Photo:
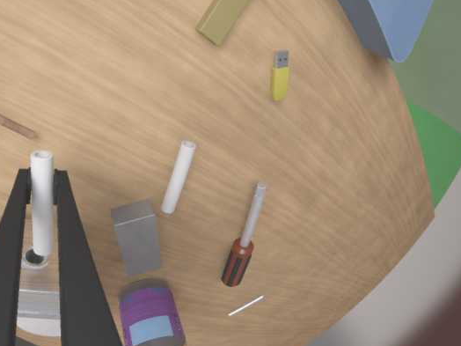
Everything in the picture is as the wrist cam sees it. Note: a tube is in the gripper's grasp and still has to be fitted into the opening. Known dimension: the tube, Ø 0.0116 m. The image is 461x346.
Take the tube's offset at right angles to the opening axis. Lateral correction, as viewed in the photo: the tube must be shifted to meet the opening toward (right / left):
Left

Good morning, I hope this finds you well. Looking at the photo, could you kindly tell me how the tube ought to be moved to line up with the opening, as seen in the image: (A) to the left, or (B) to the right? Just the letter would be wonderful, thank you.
A

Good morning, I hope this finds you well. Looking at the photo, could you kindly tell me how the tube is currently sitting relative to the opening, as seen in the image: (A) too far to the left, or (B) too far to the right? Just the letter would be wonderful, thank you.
B

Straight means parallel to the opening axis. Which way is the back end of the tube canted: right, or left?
It's canted left.

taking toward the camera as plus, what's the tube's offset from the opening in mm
+6 mm

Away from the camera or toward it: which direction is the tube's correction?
Away from the camera.

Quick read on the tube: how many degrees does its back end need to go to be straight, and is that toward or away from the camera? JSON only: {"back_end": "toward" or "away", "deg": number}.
{"back_end": "toward", "deg": 10}

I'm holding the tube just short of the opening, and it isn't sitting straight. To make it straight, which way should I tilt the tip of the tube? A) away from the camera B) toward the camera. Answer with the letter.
A

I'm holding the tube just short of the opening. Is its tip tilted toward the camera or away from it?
Toward the camera.
